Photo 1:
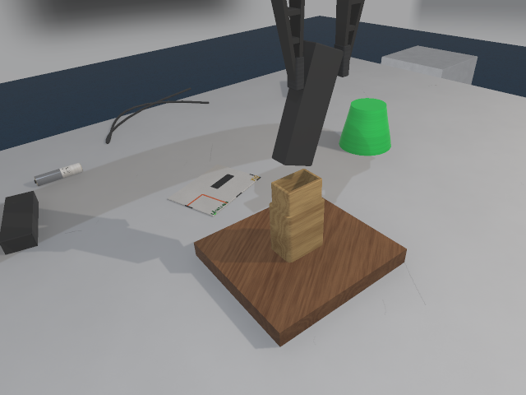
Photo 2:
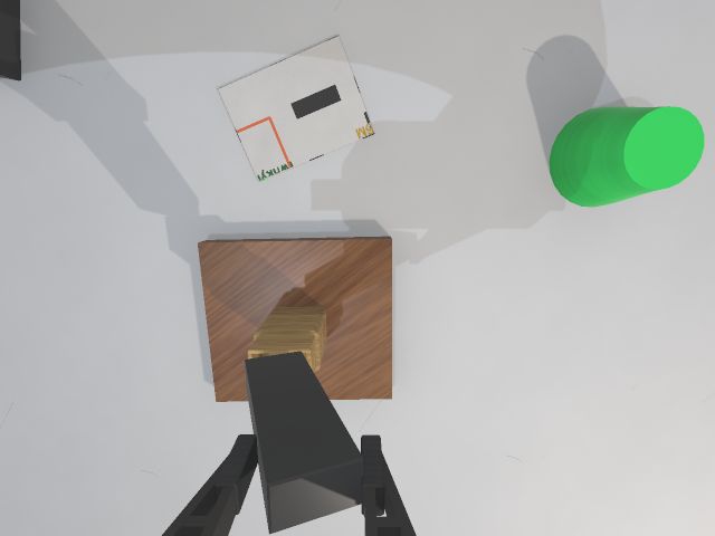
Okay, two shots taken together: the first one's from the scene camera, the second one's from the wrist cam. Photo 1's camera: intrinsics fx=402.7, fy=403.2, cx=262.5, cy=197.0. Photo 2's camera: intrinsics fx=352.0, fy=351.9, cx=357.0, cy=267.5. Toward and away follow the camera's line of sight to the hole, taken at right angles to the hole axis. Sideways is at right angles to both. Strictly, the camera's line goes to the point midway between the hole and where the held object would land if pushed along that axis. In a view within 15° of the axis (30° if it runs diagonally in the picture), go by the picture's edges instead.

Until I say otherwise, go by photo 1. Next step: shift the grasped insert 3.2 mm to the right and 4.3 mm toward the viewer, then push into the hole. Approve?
No. Swing the grasped insert's tail end 15.2 deg to the left and 15.6 deg toward the viewer, pivoting on its tip. Then make that move, and slide it straight in.
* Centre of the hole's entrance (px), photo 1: [296, 180]
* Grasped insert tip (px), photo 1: [291, 162]
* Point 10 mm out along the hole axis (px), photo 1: [296, 166]
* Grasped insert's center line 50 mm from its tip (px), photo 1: [312, 83]
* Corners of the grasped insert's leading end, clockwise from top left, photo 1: [272, 158], [298, 160], [310, 166], [284, 165]
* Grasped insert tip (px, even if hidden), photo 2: [274, 369]
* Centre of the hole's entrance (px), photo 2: [279, 368]
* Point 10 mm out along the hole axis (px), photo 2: [274, 379]
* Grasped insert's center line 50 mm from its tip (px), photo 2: [299, 440]
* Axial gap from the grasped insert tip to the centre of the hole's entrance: 10.9 mm
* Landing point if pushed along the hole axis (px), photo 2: [279, 357]
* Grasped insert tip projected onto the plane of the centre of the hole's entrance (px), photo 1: [291, 177]
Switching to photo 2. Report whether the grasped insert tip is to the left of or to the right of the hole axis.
Left
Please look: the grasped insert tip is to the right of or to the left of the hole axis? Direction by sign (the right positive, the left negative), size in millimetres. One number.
-2.1
